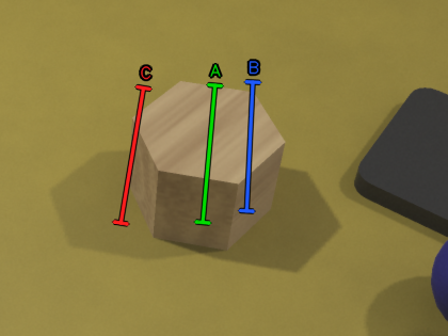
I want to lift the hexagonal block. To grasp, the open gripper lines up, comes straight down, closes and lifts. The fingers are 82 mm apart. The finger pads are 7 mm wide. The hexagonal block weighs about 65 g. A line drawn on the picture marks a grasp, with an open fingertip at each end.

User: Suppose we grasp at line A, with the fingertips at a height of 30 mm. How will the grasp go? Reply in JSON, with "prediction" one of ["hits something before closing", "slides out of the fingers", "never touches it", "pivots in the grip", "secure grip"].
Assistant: {"prediction": "secure grip"}
